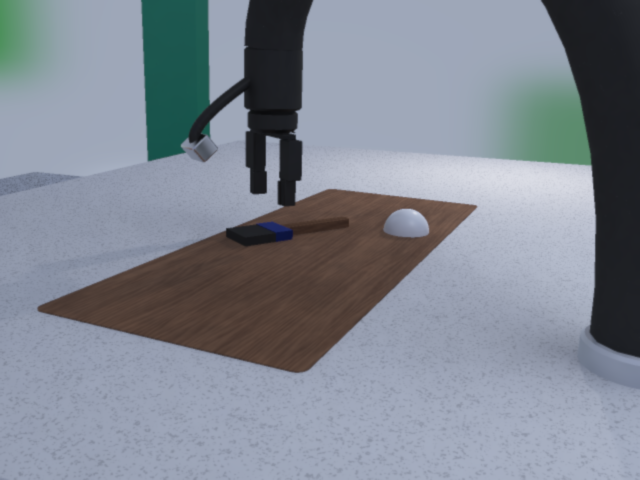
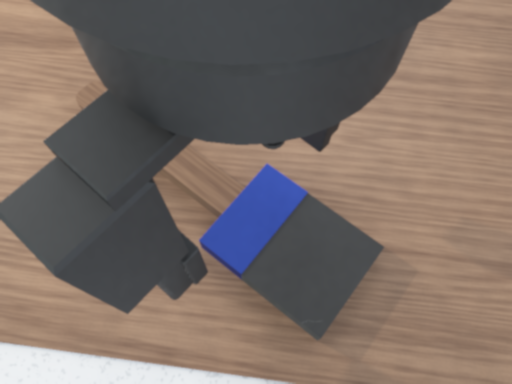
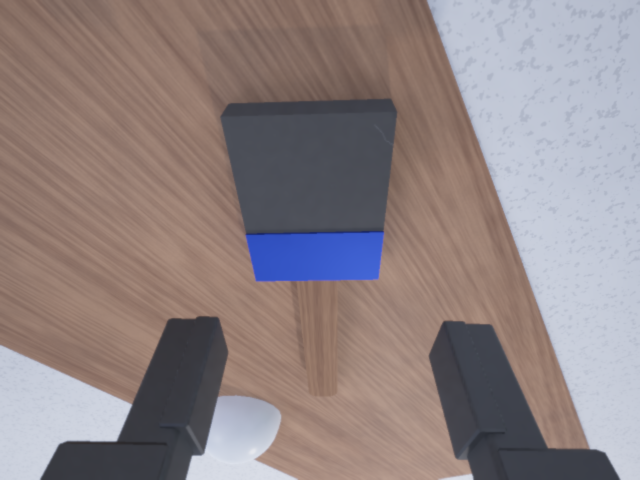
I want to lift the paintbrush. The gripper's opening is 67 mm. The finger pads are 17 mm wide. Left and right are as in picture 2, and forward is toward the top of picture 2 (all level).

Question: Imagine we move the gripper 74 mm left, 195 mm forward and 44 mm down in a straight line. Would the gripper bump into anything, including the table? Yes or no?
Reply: Yes
